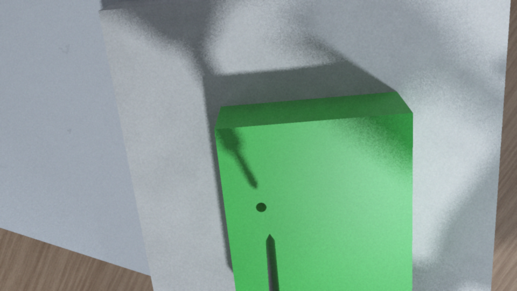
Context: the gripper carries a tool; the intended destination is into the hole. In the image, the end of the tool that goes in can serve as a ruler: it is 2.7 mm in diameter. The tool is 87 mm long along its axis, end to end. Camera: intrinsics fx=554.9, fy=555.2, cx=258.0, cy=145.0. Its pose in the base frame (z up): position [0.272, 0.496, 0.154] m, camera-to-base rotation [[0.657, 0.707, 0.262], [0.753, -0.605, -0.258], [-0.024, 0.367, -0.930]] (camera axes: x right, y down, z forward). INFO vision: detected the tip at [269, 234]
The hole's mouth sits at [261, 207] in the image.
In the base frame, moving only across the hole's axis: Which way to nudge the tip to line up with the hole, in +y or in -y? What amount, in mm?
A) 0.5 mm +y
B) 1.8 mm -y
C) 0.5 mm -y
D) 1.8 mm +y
B
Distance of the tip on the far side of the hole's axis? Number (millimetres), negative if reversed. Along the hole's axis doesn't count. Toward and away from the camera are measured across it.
0.5
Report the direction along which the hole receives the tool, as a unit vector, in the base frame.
[0.00, 0.00, -1.00]
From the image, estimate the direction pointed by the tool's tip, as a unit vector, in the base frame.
[-0.03, -0.03, -1.00]
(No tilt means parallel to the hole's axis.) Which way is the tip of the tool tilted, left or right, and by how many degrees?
Left, 2.7 degrees
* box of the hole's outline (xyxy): [255, 202, 266, 212]
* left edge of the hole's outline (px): [255, 207]
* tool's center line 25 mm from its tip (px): [273, 285]
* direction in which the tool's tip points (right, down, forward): [-0.02, -0.37, 0.93]
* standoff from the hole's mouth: 15.9 mm
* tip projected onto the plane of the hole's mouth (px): [269, 209]
